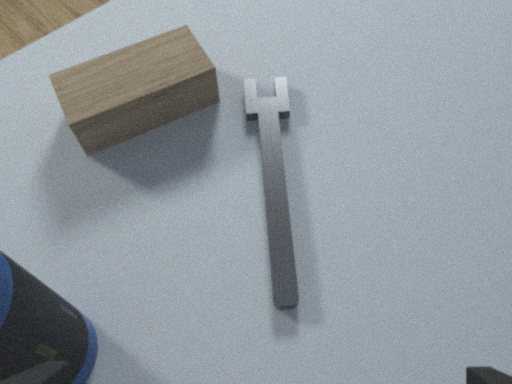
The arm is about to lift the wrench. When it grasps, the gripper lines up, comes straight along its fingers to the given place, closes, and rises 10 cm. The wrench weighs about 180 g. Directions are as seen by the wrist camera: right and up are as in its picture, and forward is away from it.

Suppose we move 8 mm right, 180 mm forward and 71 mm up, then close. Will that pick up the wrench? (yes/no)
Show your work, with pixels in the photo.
Open fingertips: (194, 158) and (351, 159)
Their height above the table: 5 mm
Way in: clear.
The fingers overlap it by 6 mm from their tips.
Width at the pads: 14 mm
Once gripped, the pads press on it head-on.
Weight: about 180 g
Center of mass: (273, 168)
The pads can hold that.
Answer: yes
